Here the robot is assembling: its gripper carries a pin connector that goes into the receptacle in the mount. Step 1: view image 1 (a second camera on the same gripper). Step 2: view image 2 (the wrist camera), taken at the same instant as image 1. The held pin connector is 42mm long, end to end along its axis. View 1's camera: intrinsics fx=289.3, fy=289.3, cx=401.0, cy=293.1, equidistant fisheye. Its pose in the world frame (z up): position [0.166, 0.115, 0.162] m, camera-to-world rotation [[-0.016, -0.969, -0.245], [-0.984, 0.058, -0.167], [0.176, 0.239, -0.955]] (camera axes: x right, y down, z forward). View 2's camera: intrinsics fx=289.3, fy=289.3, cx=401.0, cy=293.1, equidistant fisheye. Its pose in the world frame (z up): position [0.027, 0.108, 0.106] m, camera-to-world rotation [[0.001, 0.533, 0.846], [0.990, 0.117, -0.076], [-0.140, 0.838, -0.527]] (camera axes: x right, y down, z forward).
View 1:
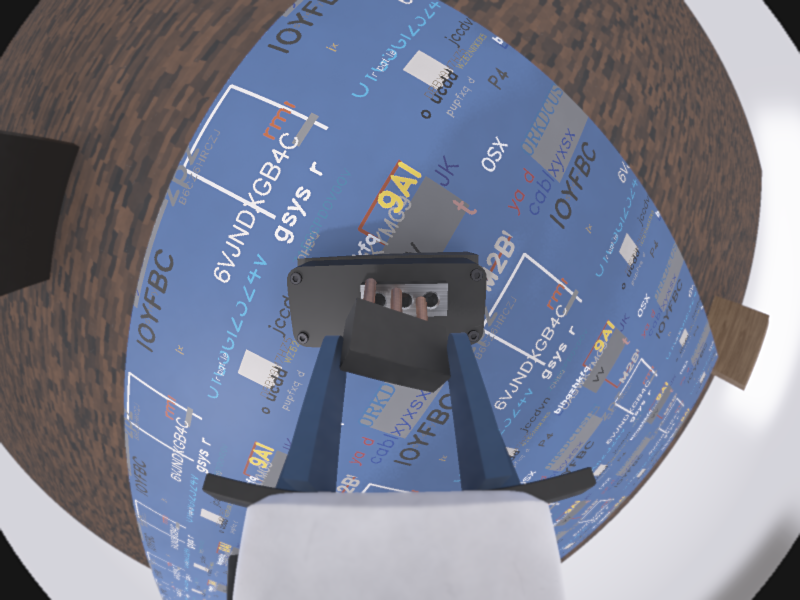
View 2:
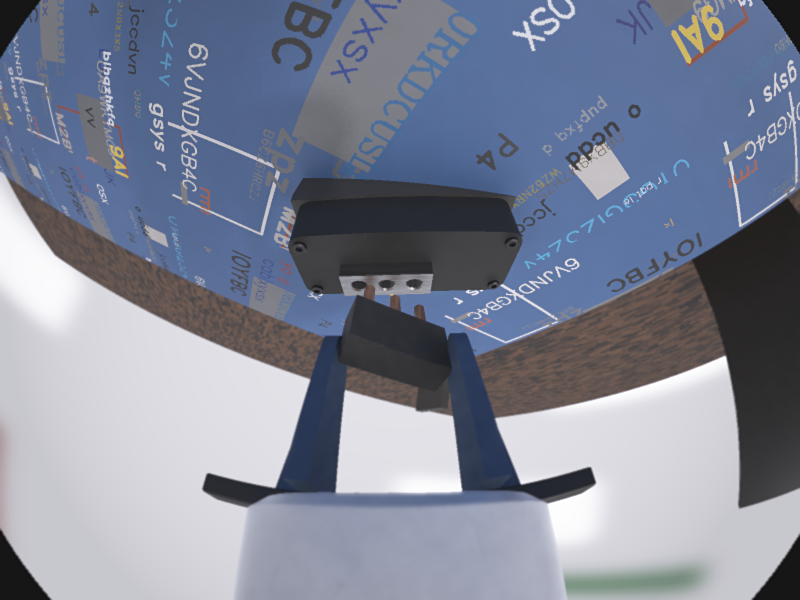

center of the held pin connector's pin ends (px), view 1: (396, 291)
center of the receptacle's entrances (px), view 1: (404, 300)
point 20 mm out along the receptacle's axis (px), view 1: (405, 314)
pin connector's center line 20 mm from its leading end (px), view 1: (396, 326)
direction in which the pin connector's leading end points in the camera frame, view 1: [-0.01, -0.66, 0.75]
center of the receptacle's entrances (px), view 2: (386, 285)
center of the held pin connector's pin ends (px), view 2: (394, 299)
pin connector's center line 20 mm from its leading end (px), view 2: (395, 326)
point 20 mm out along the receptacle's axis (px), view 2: (386, 327)
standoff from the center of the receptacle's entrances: 4.0 mm
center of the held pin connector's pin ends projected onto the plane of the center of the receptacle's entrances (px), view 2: (394, 291)
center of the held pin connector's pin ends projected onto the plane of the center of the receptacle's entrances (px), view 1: (396, 289)

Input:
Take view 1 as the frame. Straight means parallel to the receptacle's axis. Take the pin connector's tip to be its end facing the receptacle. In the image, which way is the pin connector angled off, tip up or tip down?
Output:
Tip up

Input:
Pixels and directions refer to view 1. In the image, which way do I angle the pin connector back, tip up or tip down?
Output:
Tip down

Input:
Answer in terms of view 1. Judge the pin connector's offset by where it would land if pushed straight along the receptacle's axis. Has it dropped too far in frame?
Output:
No

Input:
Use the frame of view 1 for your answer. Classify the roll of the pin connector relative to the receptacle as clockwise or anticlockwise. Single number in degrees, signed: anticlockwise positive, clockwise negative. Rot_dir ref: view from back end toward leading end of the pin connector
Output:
-27

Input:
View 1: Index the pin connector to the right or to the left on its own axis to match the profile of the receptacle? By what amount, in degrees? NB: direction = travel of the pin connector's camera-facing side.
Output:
27° left

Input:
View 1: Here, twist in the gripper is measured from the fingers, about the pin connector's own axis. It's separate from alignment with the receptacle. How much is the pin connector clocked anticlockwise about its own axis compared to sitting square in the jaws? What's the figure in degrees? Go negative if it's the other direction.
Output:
-26

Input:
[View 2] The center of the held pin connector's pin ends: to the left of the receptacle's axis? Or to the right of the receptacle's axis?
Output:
right

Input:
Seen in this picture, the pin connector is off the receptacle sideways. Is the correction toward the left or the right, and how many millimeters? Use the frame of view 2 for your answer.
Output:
Toward the left, 3.6 mm
